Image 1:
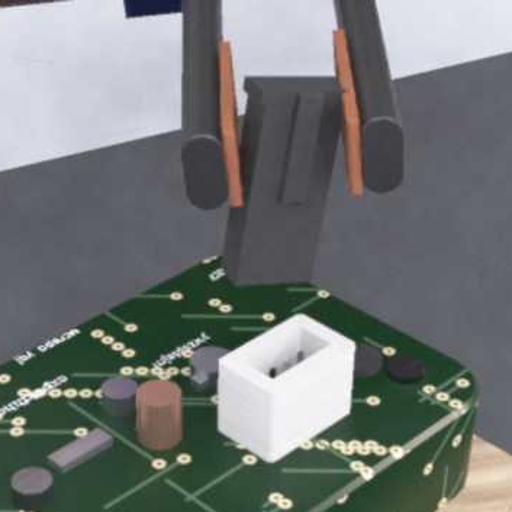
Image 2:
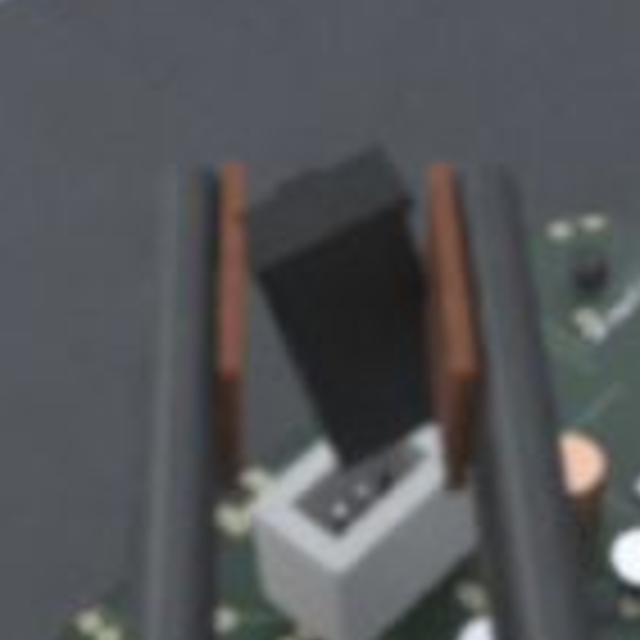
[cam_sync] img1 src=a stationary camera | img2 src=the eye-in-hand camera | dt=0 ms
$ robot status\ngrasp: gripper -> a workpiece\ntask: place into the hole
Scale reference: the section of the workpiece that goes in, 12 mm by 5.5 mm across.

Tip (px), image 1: (265, 276)
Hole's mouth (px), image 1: (287, 352)
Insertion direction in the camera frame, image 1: [0.00, 0.81, 0.58]
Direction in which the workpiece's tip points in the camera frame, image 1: [-0.14, 0.87, 0.48]
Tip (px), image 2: (391, 419)
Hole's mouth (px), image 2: (360, 479)
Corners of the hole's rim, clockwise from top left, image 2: (287, 504), (383, 421), (433, 454), (337, 540)
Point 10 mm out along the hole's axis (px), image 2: (351, 405)
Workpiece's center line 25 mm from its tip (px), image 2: (327, 239)
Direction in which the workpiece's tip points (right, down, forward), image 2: [0.24, 0.68, 0.70]
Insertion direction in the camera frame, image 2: [0.11, 0.77, 0.63]
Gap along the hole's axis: 11.3 mm
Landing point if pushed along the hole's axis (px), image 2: (400, 503)
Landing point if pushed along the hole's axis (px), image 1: (263, 340)
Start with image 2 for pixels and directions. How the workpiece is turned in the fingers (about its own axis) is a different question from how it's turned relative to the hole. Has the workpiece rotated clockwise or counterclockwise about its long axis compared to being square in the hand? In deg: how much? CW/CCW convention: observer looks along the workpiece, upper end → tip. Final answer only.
Counterclockwise, 23 degrees
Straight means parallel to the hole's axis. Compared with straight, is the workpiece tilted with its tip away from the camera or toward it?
It's tilted with its tip away from the camera.
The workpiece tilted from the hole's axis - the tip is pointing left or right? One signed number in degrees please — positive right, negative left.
8
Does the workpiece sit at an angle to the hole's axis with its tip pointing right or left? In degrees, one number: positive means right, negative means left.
8
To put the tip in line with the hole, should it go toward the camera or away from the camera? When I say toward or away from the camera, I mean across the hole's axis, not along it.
Away
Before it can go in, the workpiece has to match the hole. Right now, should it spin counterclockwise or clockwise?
counterclockwise
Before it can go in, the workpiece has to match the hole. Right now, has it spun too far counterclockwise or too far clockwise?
clockwise
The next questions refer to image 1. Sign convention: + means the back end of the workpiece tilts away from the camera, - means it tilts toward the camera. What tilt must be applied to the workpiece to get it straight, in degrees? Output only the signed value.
-7
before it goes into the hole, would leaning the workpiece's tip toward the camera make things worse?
yes
